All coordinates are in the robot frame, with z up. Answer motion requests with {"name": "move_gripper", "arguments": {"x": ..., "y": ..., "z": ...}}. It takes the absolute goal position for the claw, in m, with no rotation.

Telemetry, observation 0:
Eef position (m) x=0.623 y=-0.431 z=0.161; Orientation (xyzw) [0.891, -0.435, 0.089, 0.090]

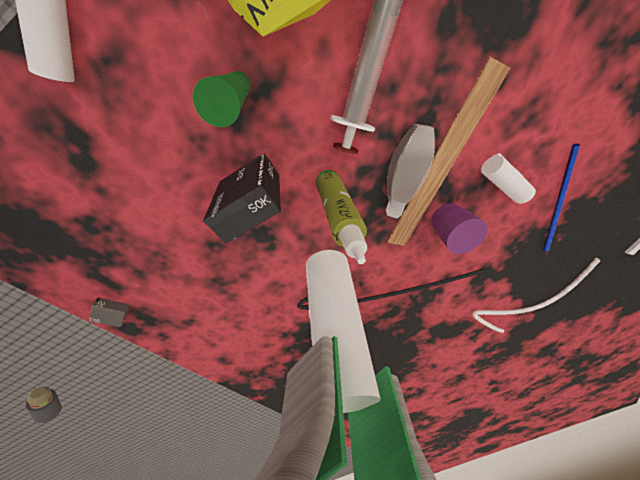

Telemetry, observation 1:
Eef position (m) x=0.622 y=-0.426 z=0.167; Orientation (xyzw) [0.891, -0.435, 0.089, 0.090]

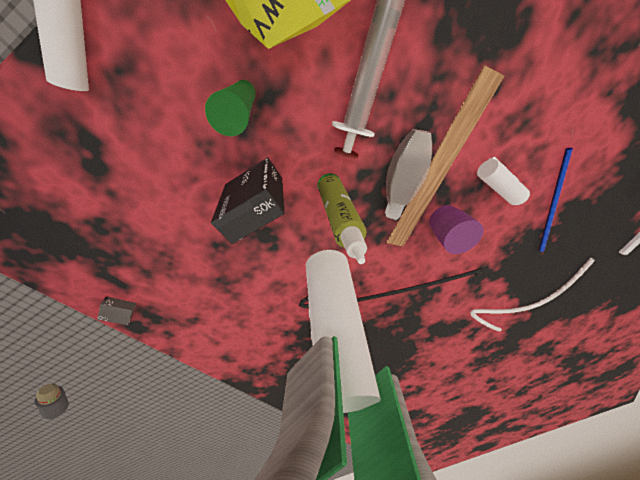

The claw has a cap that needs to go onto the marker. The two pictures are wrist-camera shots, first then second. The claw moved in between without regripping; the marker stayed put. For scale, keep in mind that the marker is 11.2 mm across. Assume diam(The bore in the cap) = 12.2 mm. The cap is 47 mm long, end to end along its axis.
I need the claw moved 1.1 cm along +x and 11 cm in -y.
{"name": "move_gripper", "arguments": {"x": 0.633, "y": -0.536, "z": 0.167}}

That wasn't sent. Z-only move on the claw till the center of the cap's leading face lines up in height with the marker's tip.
{"name": "move_gripper", "arguments": {"x": 0.622, "y": -0.426, "z": 0.149}}
